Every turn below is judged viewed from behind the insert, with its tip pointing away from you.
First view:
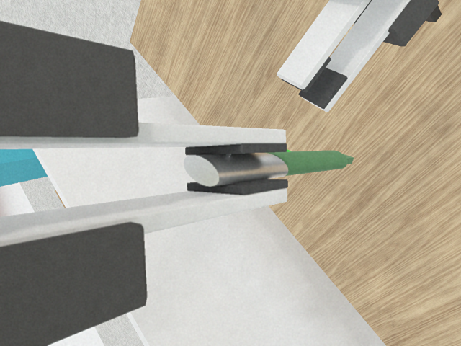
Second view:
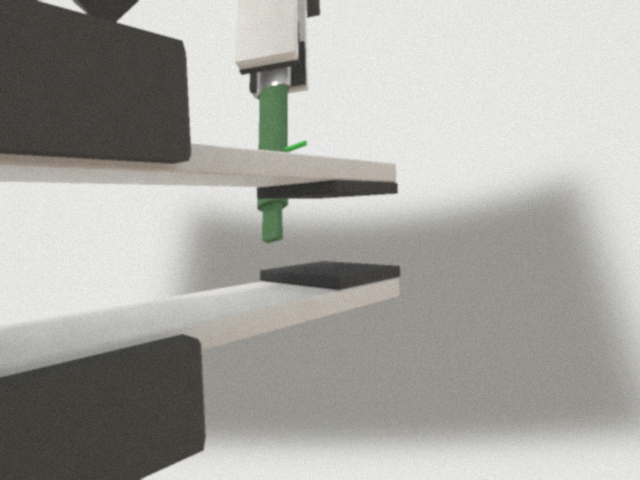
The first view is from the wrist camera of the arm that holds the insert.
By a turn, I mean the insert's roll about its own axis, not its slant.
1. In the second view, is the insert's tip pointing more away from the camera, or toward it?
toward
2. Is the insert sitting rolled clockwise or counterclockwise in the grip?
clockwise
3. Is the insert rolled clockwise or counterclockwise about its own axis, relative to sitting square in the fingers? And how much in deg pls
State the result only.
clockwise, 20°
